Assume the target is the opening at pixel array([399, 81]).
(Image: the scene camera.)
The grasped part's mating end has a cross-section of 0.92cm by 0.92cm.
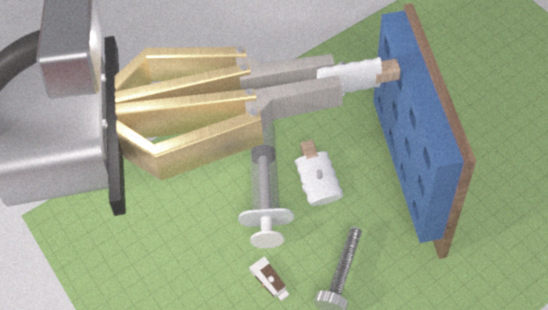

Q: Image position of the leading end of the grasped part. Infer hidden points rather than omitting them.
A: (397, 69)
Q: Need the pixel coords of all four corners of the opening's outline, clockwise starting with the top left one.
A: (397, 68), (402, 83), (400, 94), (395, 80)
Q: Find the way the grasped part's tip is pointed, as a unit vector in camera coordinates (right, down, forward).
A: [0.98, -0.18, 0.11]
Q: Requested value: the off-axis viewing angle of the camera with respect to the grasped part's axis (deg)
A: 76
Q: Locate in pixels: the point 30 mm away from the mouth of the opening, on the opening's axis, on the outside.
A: (346, 90)
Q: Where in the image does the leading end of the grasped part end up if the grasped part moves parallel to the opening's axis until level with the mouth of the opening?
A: (401, 68)
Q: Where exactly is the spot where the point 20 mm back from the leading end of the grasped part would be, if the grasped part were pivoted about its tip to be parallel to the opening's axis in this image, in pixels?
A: (362, 75)
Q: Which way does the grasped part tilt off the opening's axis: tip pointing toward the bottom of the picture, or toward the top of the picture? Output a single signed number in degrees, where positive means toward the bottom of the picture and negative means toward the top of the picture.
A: 0
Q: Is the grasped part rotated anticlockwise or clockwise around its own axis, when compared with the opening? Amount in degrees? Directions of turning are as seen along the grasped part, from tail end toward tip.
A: Can't tell exactly from this view: probably between 17° clockwise and 11° anticlockwise. A closer look or another angle would help.
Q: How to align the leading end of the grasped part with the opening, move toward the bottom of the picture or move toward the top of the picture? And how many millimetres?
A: 7.0 mm down
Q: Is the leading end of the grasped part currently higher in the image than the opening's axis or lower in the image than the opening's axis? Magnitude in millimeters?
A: 7.0 mm higher
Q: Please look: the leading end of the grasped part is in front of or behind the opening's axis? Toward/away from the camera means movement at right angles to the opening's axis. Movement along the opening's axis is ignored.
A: In front
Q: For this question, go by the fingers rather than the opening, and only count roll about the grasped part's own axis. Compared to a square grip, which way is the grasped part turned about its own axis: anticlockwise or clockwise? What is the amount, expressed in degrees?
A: Unclear from this view: probably between 29° clockwise and 1° clockwise. I'd look again from closer, or from another side.
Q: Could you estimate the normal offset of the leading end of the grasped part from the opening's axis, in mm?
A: 13.4
